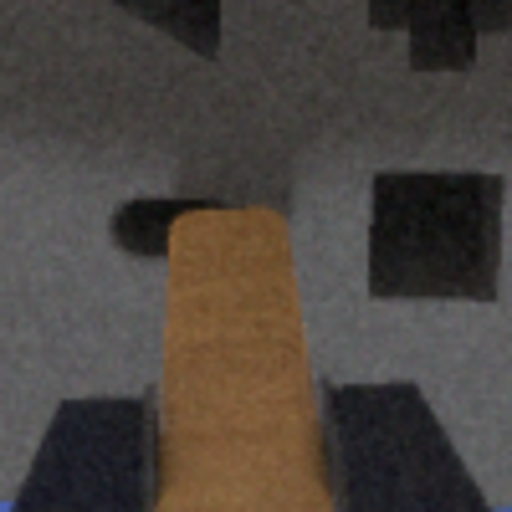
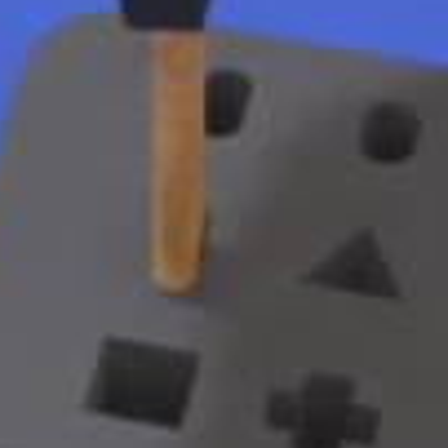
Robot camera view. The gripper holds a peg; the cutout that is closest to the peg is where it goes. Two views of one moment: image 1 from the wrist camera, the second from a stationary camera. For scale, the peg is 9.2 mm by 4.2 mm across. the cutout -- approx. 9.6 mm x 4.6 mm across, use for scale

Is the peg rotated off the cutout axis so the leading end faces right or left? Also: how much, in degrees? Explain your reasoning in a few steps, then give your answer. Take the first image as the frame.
Leading end at (229, 235)
50 mm back along its center line: (242, 473)
If it were straight, that would be at (185, 455)
The difference has a component of 56.5 px right
At about 18.35 px/mm, that's 56.5 / 18.35 = 3.1 mm
Its rear end leans asin(3.1 / 50) = 4° that way, so its leading end points left
Answer: Left, 4°
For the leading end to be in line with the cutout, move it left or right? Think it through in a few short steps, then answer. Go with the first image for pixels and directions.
Leading end at (229, 235), cutout at (173, 229)
Gap along the axis ≈ 2.0 mm
Pushed straight in, it lands at (230, 229)
Its miss has a component of 56.8 px right
Scale that way ≈ 12.75 px/mm
Offset = 56.8 / 12.75 = 4.5 mm
Answer: Left
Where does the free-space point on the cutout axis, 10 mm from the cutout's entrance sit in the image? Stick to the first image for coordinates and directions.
(163, 261)
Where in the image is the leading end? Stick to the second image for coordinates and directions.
(177, 255)
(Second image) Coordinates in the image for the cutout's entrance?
(184, 236)
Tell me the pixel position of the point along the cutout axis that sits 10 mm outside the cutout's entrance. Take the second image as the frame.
(188, 173)
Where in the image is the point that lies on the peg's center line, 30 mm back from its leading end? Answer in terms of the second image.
(179, 67)
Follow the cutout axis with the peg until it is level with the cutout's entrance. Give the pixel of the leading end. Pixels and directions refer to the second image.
(176, 267)
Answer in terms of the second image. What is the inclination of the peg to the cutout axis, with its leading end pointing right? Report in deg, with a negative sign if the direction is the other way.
+2
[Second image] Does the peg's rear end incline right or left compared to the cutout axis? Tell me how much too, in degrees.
Left, 2°
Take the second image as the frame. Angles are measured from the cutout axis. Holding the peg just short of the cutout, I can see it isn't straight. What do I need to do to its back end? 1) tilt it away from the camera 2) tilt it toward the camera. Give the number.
1
